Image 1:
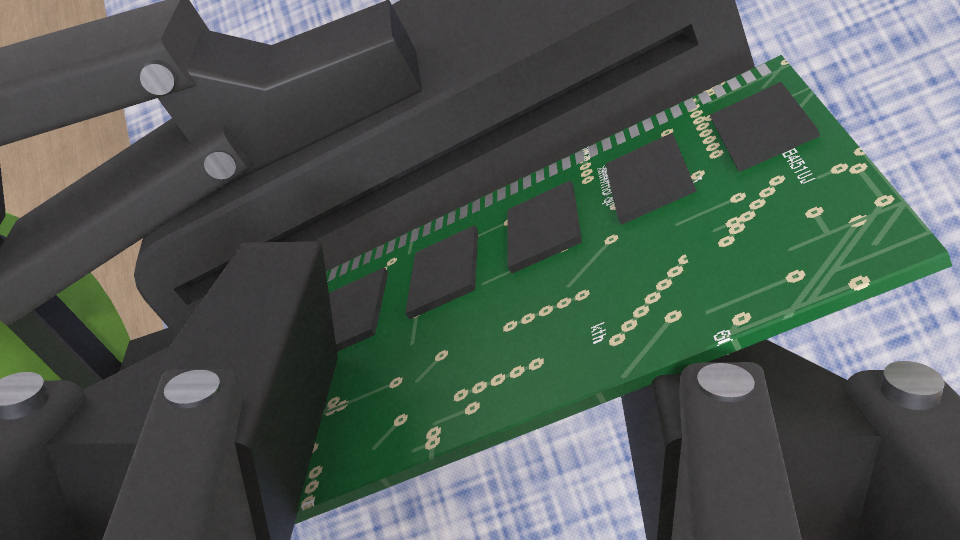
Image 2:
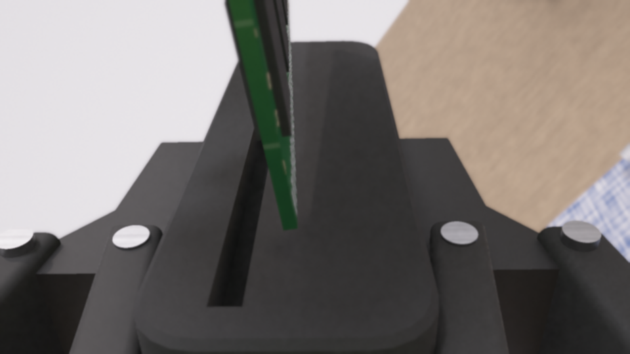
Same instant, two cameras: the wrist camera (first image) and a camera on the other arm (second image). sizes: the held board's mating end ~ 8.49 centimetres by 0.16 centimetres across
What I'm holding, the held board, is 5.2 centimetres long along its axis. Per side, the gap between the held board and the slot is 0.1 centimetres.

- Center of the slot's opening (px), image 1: [429, 169]
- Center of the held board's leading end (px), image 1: [494, 196]
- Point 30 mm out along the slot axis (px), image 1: [460, 277]
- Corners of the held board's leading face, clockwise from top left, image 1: [259, 302], [766, 61], [770, 71], [265, 310]
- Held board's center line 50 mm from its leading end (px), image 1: [489, 429]
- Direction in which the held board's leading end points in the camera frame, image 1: [0.02, -0.51, 0.86]
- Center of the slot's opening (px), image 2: [265, 127]
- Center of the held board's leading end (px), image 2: [286, 56]
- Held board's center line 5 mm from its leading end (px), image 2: [281, 27]
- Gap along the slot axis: 9.6 mm
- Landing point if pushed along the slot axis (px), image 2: [289, 110]
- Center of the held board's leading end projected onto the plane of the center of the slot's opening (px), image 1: [482, 166]

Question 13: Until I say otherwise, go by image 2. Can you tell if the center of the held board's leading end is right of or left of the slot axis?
Right

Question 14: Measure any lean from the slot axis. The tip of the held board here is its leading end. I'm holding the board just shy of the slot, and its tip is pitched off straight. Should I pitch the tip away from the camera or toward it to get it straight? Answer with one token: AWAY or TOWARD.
TOWARD

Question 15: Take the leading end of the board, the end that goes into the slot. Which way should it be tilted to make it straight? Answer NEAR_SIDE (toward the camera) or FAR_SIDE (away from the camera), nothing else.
NEAR_SIDE

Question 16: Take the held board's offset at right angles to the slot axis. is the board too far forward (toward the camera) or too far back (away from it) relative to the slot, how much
too far back, 6.9 mm

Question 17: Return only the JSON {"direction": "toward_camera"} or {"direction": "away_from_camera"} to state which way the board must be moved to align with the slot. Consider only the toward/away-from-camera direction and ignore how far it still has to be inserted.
{"direction": "toward_camera"}

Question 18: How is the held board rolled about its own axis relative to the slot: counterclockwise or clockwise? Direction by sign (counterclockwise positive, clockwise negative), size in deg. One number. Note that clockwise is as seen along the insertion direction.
3

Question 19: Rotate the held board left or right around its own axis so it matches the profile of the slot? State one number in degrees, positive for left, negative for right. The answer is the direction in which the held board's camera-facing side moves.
3

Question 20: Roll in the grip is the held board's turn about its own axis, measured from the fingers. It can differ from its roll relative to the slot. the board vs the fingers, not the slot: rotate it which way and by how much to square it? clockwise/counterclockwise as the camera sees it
clockwise, 26°

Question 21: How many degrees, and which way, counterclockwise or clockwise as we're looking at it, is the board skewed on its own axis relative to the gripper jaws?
26 degrees counterclockwise

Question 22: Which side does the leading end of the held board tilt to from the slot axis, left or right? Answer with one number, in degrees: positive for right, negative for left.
7

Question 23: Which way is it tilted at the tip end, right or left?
right
